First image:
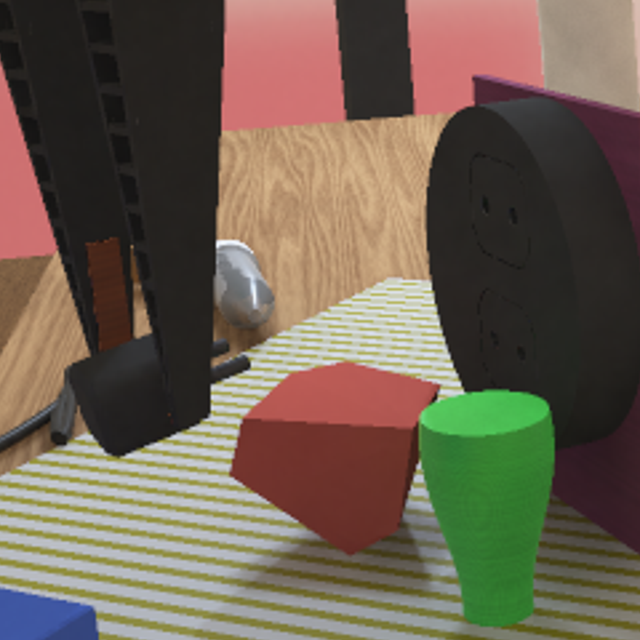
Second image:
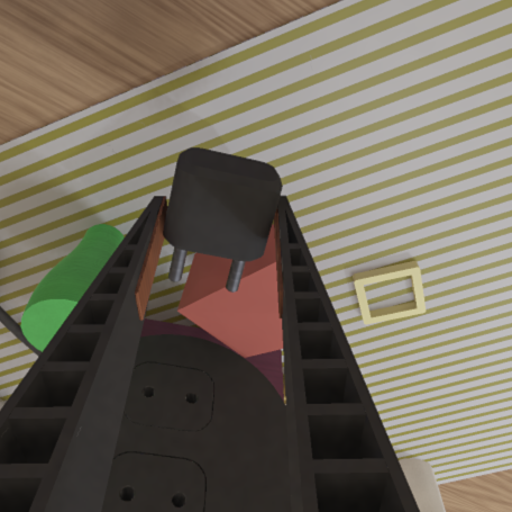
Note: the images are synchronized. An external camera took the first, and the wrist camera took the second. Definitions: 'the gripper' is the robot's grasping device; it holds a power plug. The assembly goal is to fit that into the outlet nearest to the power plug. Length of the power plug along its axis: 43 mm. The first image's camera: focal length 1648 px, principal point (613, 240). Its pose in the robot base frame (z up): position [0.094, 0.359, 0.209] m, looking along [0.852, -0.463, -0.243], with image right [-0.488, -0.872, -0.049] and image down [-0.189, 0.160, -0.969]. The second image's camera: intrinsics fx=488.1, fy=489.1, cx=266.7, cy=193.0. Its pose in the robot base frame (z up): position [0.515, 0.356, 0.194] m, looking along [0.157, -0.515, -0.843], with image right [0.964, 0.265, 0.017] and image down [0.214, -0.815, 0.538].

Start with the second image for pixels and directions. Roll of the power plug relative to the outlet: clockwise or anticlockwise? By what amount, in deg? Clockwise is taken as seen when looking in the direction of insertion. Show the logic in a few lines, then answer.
Across its tip, its midline runs from (168, 277) to (237, 290)
Matched to the outlet, that would run from (168, 277) to (237, 290)
So it's rolled about 0°
Answer: 0°
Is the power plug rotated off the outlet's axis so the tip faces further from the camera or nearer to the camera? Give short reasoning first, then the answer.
If it were straight, the power plug would be seen about 47° from end-on
It's seen about 58° from end-on
Its back end leans 58 - 47 = 11° further from the camera, so its tip points nearer to the camera
Answer: nearer
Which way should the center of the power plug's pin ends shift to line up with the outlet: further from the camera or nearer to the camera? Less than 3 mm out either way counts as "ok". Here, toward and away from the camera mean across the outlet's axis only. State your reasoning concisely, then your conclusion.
The second image: tip at (203, 284), outlet at (170, 394)
The first image: tip at (238, 352), outlet at (507, 347)
Let g be the gap along the axis, d the offset away from the second image's camera, and s the offset to the right in the second image
s ≈ 1.0 mm
In the second image it looks 34.5 mm out along the axis: 0.57 g + 0.82 d = 34.5
In the first image it looks 72.9 mm out along the axis: 0.92 g + 0.16 d + 0.36 s = 72.9
Solving: g = 81.4 mm, d = -14.5 mm
Answer: further
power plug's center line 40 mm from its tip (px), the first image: (97, 409)
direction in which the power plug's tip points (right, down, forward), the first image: [0.84, -0.35, 0.42]
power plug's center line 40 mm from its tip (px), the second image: (230, 172)
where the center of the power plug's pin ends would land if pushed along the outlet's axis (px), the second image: (164, 426)
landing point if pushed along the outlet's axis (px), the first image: (504, 300)
